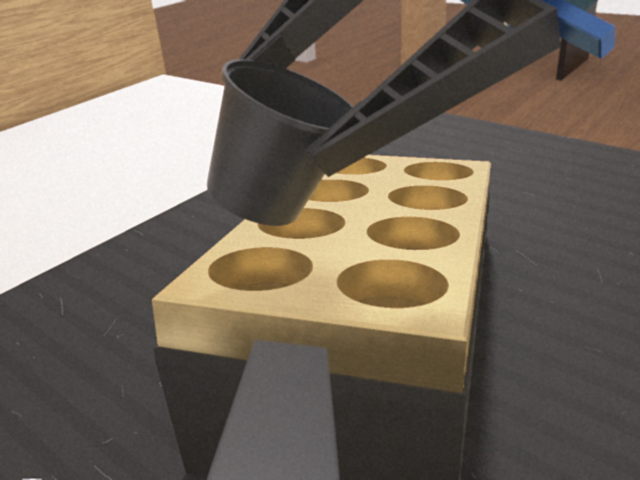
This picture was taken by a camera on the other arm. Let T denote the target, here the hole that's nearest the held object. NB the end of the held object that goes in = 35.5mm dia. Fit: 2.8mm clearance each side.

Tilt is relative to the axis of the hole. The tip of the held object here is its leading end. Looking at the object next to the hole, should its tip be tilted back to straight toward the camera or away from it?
Its tip should be tilted back toward the camera.

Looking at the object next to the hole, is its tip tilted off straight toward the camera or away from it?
Its tip is tilted off away from the camera.

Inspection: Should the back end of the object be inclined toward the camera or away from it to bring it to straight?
The back end should be inclined 12° away from the camera.

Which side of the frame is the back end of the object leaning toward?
Right

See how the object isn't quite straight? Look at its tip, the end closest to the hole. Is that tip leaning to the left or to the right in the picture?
Left

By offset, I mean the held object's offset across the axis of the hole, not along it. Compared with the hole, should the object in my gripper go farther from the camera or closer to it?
It should go farther from the camera.

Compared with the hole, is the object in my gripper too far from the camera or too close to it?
It's too close to the camera.

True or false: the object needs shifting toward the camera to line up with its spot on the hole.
False

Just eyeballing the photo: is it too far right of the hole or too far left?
It's too far left.
